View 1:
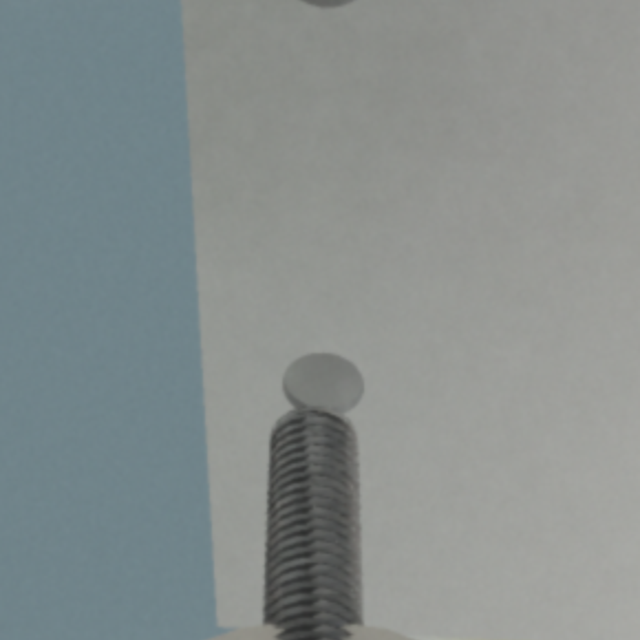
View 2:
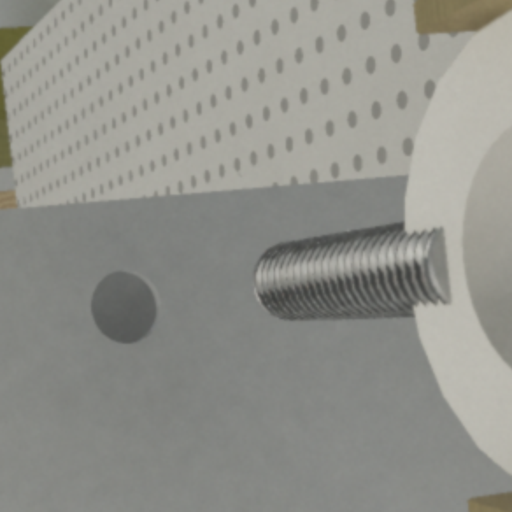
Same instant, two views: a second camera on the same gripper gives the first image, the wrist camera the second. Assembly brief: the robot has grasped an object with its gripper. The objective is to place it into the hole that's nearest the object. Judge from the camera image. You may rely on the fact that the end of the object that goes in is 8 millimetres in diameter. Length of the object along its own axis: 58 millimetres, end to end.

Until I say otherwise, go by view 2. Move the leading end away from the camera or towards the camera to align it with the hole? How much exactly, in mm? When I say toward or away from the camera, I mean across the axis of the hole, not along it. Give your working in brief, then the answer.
View 2: leading end at (287, 281), hole at (126, 306)
View 1: leading end at (313, 438), hole at (323, 385)
Let g be the gap along the axis, d the offset away from view 2's camera, and s the offset downward in view 2
s ≈ 1.4 mm
In view 2 it looks 15.9 mm out along the axis: 0.35 g + 0.94 d - 0.01 s = 15.9
In view 1 it looks 4.7 mm out along the axis: 0.62 g - 0.77 d - 0.14 s = 4.7
Solving: g = 19.8 mm, d = 9.6 mm
So: Towards, 9.6 mm
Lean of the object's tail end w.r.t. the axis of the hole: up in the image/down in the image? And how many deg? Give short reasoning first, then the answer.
Leading end at (287, 281)
30 mm back along its center line: (477, 262)
If it were straight, that would be at (475, 239)
The difference has a component of 22.5 px down in the image
At about 13.33 px/mm, that's 22.5 / 13.33 = 1.7 mm
Its tail end leans asin(1.7 / 30) = 3° that way, so its leading end points up in the image
So: Down, 3 degrees
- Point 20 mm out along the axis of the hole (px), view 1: (311, 519)
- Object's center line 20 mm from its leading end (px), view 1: (313, 602)
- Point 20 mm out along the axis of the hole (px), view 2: (197, 288)
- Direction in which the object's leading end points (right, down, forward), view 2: [-0.20, 0.04, 0.98]
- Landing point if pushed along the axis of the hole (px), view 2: (205, 300)
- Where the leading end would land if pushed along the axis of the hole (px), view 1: (326, 307)
